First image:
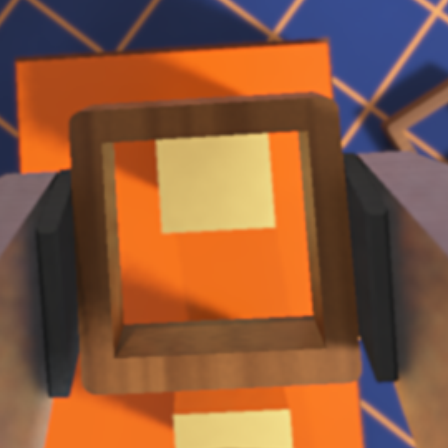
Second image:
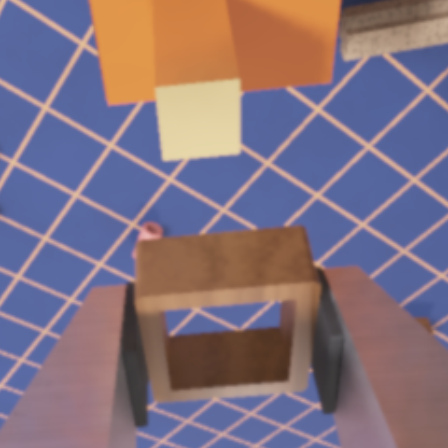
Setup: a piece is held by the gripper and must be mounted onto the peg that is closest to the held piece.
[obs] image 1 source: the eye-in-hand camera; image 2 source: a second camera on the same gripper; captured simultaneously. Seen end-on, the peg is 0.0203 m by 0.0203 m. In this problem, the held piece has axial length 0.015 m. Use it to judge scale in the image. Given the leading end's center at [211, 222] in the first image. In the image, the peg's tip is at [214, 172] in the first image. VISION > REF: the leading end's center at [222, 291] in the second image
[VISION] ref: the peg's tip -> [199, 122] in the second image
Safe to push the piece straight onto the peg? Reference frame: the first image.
Yes. It's lined up and straight, so guide it straight on.
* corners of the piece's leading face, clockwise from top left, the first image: [82, 105], [323, 90], [345, 345], [96, 357]
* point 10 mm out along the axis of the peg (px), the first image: [215, 178]
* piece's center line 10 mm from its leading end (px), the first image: [211, 236]
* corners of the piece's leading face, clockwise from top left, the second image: [134, 238], [307, 223], [295, 336], [152, 348]
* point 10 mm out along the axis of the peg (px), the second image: [201, 145]
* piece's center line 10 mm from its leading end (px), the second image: [226, 329]
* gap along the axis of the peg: 59 mm
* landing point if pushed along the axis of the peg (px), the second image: [203, 123]
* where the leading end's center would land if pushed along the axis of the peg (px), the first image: [208, 169]
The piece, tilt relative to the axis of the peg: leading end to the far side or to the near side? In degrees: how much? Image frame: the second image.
0°
